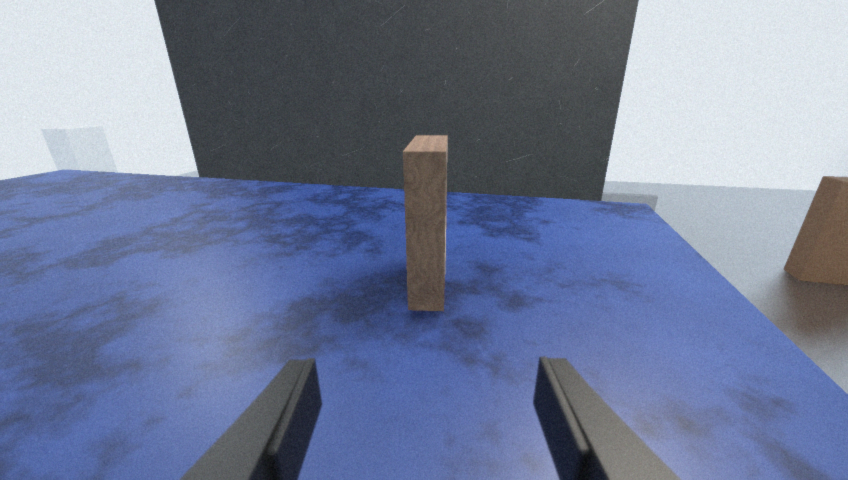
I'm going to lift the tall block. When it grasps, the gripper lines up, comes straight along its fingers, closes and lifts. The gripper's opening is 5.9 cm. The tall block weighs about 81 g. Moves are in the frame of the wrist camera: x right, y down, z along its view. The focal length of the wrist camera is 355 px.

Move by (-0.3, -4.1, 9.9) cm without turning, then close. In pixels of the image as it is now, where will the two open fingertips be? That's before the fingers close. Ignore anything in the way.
(366, 235) and (473, 234)

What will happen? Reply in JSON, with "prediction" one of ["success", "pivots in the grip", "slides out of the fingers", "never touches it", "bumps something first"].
{"prediction": "success"}

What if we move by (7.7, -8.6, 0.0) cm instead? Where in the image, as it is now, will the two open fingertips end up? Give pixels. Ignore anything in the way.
(601, 66) and (818, 64)

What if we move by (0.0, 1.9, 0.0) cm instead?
(319, 451) and (535, 450)
